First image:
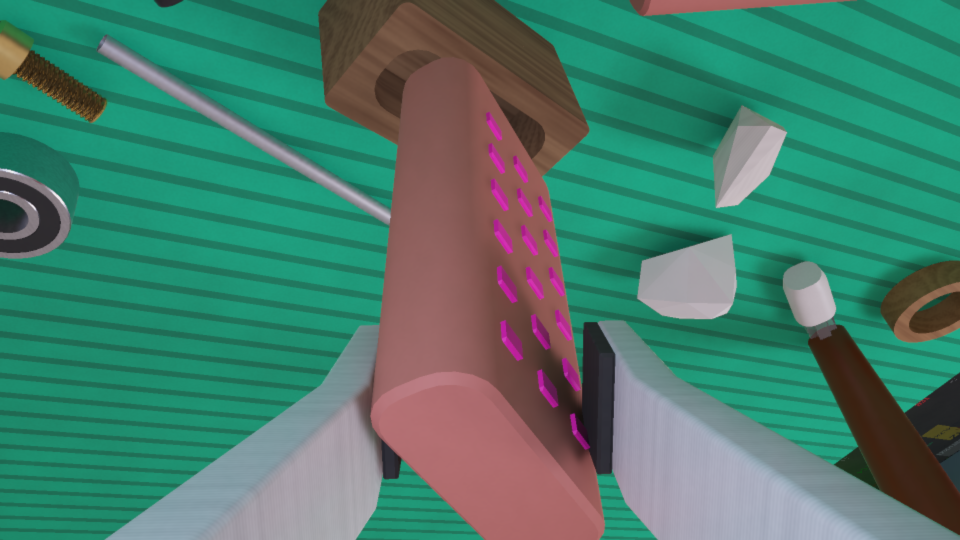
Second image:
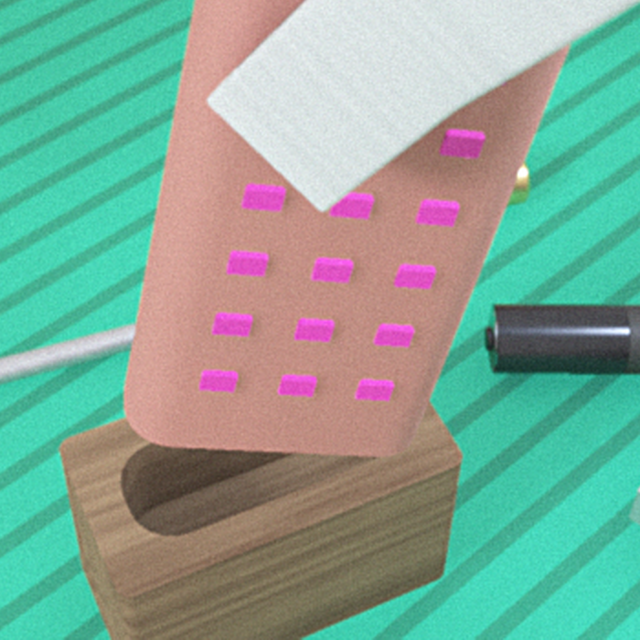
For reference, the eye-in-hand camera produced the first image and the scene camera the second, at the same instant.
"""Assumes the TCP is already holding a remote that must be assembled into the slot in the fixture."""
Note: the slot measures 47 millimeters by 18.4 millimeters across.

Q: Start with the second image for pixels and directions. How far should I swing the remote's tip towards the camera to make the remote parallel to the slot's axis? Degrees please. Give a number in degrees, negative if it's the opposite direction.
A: -4
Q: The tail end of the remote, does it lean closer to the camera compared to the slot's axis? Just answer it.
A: No
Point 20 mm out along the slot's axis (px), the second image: (260, 379)
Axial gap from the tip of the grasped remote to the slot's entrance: 15 mm
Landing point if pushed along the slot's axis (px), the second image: (271, 462)
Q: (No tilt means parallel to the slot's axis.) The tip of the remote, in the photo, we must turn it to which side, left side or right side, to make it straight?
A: right
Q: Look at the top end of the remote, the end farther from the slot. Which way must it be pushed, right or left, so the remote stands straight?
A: Left
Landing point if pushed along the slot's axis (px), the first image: (468, 107)
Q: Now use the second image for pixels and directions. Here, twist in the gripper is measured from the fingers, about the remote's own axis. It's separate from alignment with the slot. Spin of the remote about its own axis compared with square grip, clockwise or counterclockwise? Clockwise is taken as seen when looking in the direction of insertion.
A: Counterclockwise
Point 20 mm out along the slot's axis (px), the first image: (478, 170)
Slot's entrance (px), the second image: (261, 452)
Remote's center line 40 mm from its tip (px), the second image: (324, 228)
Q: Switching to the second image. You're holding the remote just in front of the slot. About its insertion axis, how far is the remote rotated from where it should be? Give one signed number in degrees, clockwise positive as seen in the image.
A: +20°
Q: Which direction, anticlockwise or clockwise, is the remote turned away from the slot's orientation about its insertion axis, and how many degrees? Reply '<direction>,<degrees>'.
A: clockwise,20
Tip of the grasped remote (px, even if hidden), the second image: (271, 410)
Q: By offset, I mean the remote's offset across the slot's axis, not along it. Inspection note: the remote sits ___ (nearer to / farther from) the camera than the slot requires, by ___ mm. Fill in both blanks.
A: Nearer to, 2 mm
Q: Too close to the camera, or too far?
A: Too close.
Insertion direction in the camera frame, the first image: [-0.17, -0.73, 0.66]
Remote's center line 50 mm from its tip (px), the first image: (487, 291)
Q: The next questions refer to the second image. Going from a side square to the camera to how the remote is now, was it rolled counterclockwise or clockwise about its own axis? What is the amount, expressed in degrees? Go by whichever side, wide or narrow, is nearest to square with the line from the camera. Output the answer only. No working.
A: Counterclockwise, 17 deg
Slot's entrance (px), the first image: (464, 116)
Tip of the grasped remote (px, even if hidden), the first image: (479, 145)
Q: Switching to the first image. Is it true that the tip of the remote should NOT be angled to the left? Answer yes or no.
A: no
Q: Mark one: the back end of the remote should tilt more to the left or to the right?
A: right
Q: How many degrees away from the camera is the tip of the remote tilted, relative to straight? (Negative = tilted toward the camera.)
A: 10°
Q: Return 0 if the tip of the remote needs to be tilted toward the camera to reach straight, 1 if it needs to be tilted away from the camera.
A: 0
